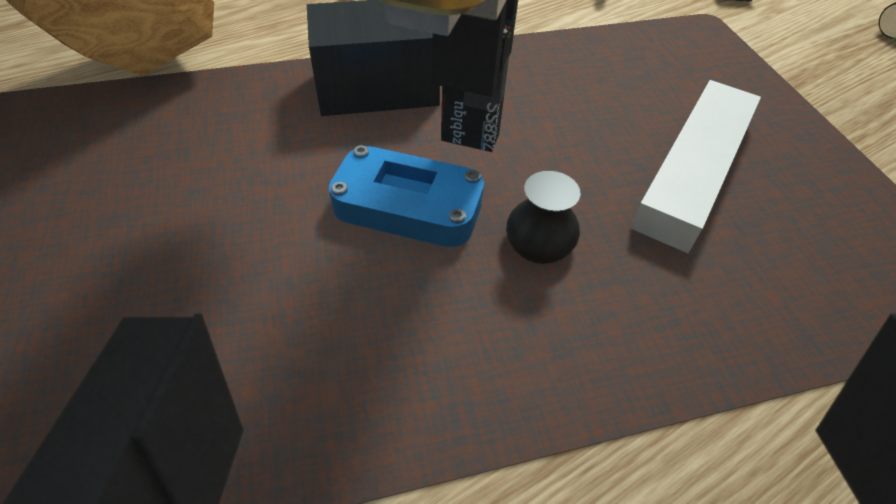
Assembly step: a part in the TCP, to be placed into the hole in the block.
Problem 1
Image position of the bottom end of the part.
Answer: [470, 137]
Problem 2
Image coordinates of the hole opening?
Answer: [405, 176]
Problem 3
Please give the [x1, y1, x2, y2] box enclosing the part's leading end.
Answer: [440, 123, 499, 152]
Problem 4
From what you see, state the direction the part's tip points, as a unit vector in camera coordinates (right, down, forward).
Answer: [-0.03, 0.63, 0.77]
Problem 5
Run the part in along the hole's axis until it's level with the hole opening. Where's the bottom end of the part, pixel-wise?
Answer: [469, 148]
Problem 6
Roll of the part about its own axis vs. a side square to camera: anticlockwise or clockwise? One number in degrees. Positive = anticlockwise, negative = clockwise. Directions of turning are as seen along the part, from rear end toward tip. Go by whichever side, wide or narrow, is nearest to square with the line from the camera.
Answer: -13
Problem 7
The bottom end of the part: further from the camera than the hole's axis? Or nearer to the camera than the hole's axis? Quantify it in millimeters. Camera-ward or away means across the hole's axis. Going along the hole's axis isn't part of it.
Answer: further, 18.4 mm
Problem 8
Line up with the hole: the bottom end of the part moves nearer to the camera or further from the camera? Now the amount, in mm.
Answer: nearer, 18.4 mm
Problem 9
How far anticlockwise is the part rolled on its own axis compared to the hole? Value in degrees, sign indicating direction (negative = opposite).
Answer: -1
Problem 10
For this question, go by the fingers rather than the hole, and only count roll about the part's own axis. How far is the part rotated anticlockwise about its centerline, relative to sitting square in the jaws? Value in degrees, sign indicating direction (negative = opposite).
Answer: 0
